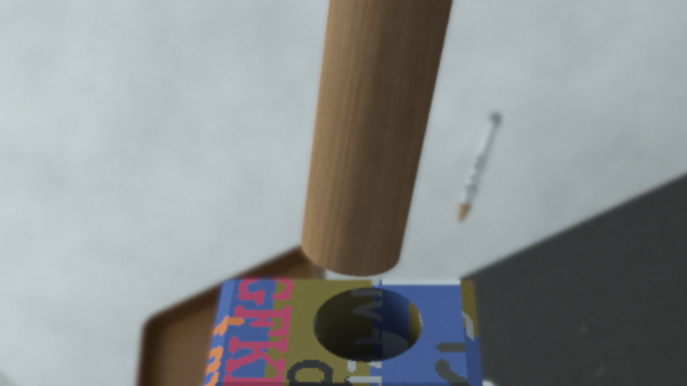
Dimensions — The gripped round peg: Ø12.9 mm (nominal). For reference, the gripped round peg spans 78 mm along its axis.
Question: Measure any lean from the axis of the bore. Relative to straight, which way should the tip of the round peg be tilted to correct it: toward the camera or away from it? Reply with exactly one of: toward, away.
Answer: away
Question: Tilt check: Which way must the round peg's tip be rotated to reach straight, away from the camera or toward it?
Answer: The tip must be rotated 5° away from the camera.
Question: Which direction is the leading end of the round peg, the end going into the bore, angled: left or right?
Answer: left
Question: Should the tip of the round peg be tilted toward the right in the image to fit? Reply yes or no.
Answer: yes
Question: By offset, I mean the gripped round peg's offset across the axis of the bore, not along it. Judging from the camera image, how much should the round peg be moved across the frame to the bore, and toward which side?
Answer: 2.0 mm toward the right
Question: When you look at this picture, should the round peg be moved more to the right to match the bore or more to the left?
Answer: right
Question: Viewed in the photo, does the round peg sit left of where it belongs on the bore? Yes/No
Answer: Yes
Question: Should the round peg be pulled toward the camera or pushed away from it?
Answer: pulled
